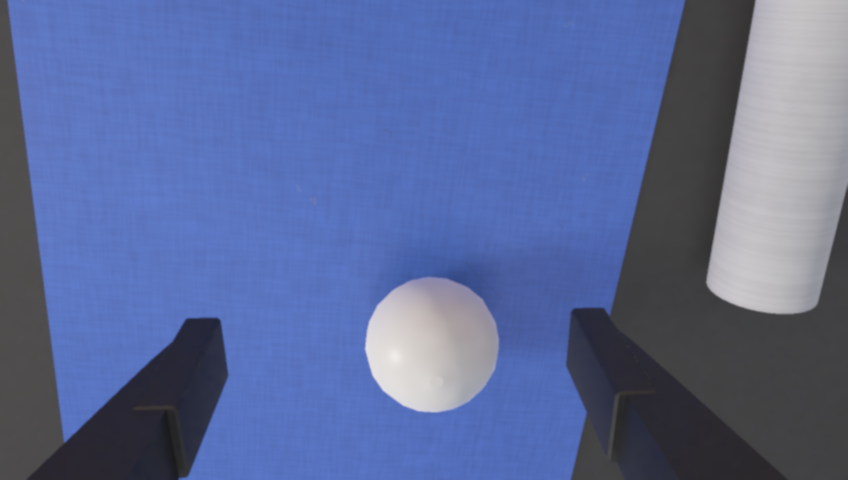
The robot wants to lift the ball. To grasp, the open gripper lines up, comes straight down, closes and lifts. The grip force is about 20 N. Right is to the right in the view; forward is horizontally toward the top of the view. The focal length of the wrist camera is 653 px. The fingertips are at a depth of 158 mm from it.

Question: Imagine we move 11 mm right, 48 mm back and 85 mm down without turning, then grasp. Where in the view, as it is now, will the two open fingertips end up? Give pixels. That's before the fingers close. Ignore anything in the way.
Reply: (319, 338) and (531, 332)

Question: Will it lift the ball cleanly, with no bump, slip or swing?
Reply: Yes.
